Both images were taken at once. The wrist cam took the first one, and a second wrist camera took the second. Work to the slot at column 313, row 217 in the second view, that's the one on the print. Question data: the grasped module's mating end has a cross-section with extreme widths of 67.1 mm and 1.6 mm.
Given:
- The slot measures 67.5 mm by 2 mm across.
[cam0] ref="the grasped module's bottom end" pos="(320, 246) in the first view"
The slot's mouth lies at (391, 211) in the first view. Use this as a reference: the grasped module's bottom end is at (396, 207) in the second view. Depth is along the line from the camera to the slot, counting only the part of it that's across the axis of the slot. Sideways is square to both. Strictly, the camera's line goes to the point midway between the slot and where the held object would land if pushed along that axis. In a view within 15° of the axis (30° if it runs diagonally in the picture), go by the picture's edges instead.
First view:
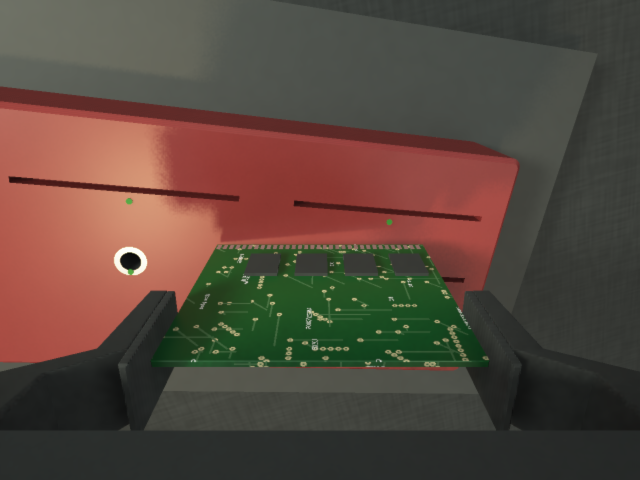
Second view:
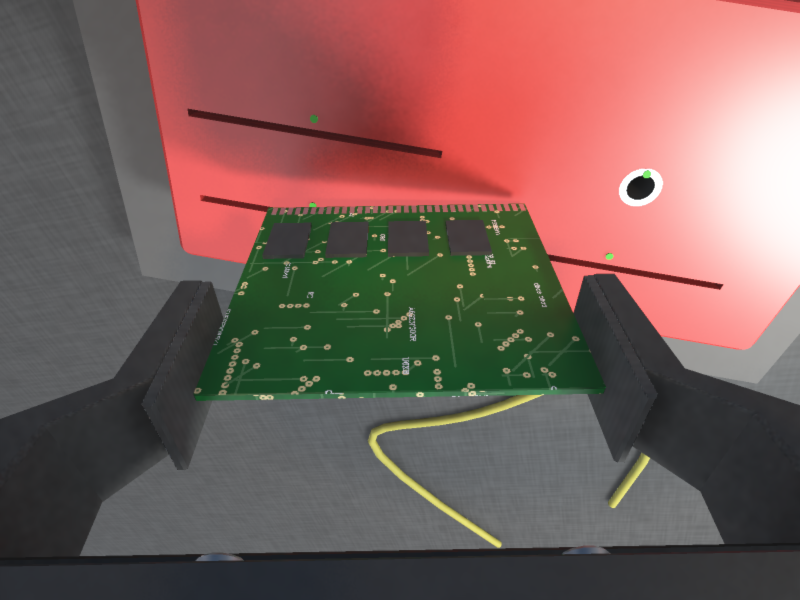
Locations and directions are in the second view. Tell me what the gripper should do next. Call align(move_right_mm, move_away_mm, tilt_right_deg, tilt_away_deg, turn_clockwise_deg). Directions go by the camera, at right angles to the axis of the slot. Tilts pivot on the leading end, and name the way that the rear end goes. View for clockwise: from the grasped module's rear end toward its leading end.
align(-20.0, 18.3, -8, 2, 7)

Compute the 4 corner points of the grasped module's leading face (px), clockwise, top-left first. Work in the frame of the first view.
(221, 244), (418, 244), (418, 248), (221, 248)

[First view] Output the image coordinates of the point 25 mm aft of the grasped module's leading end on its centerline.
(320, 280)

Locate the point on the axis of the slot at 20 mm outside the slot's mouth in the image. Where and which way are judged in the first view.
(409, 233)

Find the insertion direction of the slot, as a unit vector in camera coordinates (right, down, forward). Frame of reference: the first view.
[-0.14, -0.38, 0.91]

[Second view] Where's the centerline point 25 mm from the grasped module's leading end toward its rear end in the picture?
(397, 262)

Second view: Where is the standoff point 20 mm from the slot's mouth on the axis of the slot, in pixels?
(292, 253)

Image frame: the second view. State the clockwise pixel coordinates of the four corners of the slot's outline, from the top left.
(202, 195), (424, 233), (423, 239), (203, 201)

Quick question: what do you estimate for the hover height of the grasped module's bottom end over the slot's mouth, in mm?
7.9 mm

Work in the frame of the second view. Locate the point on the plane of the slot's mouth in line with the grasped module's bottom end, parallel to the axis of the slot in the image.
(400, 195)

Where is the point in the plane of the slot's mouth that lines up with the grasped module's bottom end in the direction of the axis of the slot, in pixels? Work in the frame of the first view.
(316, 237)

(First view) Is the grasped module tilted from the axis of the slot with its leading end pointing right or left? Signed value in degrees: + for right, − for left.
6

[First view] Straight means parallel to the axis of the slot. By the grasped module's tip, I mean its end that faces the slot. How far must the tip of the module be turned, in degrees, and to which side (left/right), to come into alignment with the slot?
6 degrees, left
